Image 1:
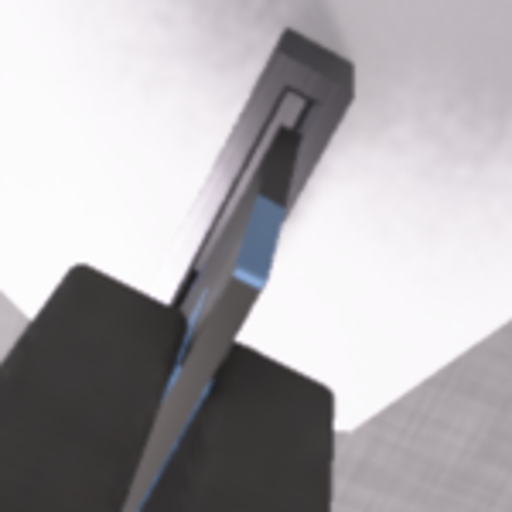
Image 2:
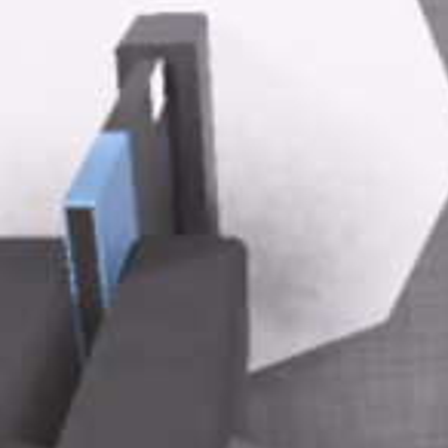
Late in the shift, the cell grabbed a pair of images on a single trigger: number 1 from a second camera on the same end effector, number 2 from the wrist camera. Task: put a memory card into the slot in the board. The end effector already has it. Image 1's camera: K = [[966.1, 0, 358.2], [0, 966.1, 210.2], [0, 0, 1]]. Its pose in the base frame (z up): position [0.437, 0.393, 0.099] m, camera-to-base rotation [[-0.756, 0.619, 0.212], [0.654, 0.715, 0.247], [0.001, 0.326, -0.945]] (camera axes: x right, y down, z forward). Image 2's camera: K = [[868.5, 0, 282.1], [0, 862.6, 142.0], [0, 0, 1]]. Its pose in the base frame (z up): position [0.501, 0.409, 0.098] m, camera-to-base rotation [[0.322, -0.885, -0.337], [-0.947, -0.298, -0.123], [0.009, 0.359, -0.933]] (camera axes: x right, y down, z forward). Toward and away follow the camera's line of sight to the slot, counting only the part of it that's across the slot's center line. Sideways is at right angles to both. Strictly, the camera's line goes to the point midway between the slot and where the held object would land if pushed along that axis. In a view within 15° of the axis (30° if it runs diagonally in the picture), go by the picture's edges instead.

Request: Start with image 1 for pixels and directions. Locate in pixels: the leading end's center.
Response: [228, 243]
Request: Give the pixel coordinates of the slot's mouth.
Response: [237, 216]
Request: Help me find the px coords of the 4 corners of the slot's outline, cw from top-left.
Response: [288, 92], [313, 106], [191, 329], [167, 318]
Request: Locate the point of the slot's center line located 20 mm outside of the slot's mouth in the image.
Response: [204, 310]
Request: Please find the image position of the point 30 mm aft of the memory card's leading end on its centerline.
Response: [164, 424]
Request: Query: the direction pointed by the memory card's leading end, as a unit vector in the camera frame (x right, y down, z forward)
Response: [0.00, -0.32, 0.95]
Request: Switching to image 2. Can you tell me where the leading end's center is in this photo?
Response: [159, 175]
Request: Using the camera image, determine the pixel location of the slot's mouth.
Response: [166, 186]
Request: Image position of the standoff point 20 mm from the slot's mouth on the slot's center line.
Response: [137, 287]
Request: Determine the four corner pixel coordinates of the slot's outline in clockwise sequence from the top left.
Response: [144, 72], [169, 71], [186, 289], [163, 290]
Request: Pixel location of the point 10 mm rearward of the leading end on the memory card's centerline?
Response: [145, 220]
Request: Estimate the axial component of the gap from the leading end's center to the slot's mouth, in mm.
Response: 1.8 mm
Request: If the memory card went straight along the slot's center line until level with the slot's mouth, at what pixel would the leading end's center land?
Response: [161, 168]
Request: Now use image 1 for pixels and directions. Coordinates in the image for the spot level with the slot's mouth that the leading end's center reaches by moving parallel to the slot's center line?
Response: [231, 236]
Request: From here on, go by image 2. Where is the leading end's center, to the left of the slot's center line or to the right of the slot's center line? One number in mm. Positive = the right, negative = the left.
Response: -1.0
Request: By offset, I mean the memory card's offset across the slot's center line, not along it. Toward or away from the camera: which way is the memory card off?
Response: Toward the camera
